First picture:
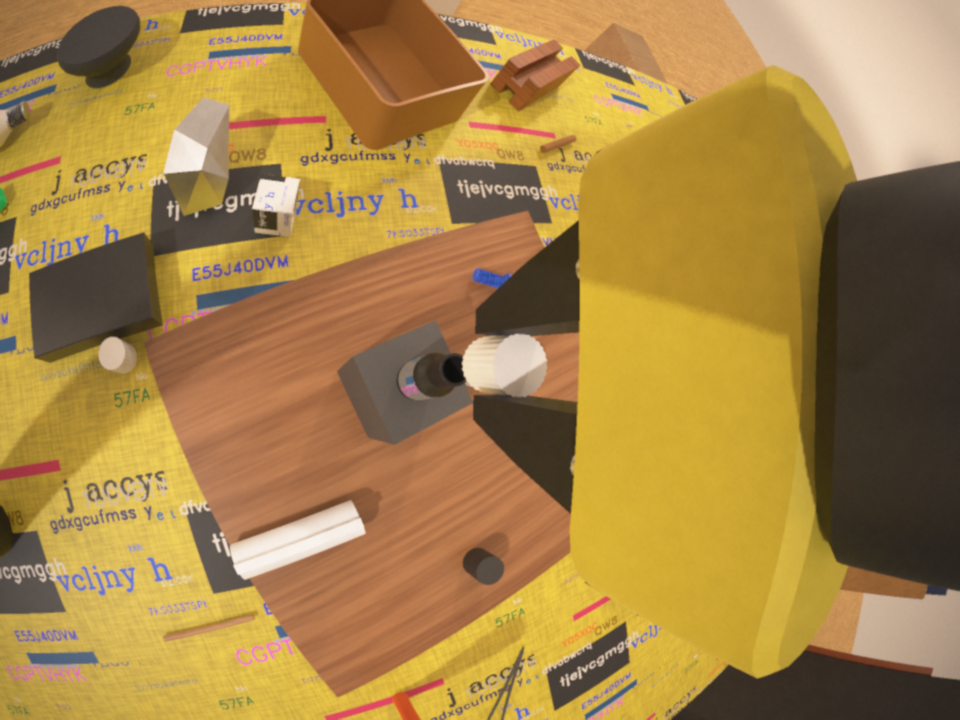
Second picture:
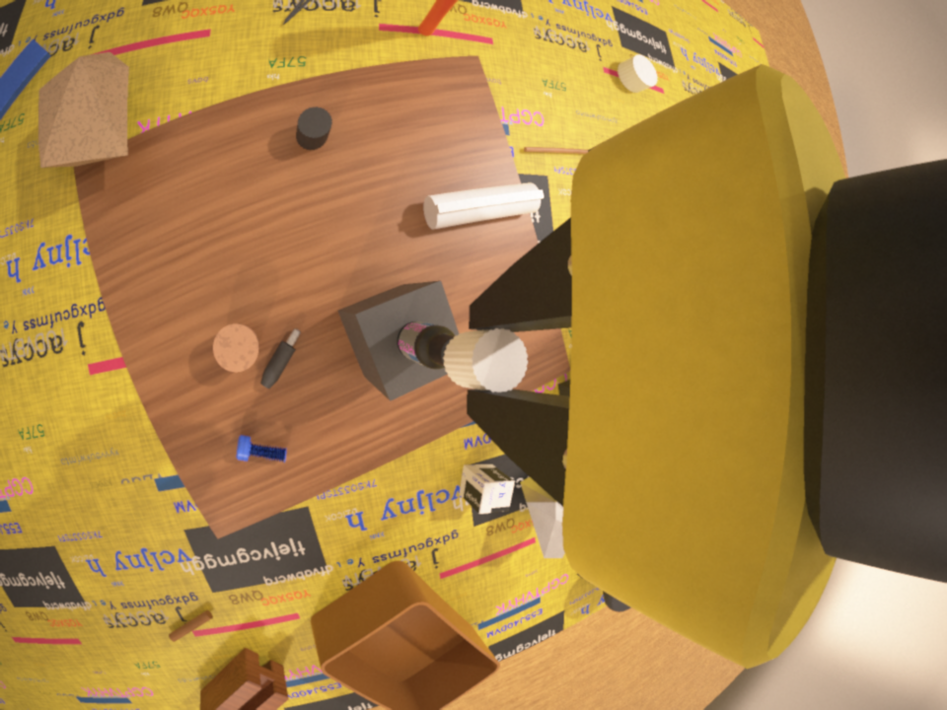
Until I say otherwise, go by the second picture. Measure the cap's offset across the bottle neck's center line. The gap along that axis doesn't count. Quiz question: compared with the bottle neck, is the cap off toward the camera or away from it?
Toward it

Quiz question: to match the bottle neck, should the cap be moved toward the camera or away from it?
Away from it

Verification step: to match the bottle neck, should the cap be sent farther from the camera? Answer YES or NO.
YES

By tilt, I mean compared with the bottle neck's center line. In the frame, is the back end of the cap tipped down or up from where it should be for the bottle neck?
up

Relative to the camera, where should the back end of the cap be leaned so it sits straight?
Away from the camera

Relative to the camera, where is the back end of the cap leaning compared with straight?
Toward the camera
